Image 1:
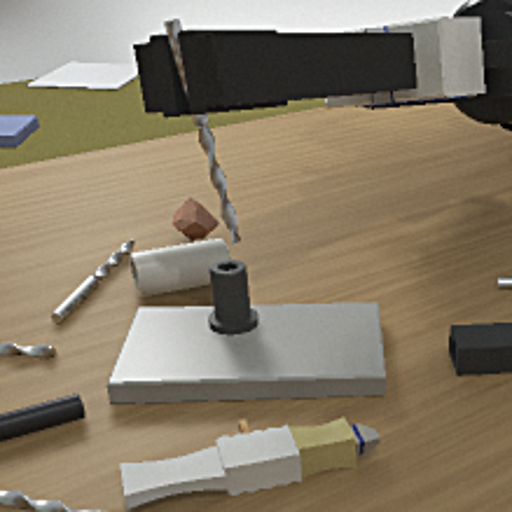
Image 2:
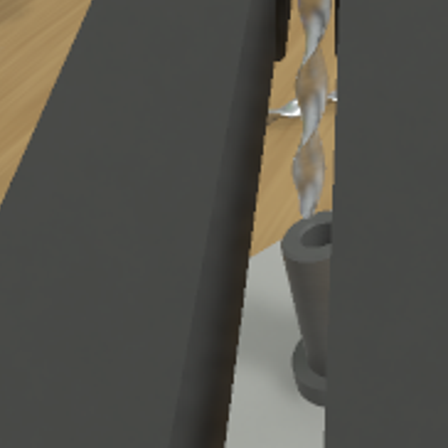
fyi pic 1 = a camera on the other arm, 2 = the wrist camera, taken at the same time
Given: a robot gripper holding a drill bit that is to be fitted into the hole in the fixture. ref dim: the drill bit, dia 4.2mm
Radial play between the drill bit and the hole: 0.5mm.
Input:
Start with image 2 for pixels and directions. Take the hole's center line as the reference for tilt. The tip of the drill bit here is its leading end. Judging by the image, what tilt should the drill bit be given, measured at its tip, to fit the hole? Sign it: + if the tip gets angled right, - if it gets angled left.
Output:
14°
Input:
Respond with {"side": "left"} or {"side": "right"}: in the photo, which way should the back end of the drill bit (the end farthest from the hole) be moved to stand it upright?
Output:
{"side": "left"}
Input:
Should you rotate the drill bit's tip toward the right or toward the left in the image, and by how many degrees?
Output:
Toward the right, 14°
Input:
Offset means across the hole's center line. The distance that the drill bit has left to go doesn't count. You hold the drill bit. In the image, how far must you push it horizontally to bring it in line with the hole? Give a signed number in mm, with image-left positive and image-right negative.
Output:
-1.0 mm
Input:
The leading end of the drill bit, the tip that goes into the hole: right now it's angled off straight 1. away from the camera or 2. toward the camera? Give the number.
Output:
1
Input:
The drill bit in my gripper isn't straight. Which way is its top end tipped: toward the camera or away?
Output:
Toward the camera.
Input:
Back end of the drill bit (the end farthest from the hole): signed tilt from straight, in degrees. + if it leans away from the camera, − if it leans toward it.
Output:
-3°
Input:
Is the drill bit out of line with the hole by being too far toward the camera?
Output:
Yes
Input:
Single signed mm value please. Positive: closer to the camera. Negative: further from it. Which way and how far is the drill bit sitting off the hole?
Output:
4.4
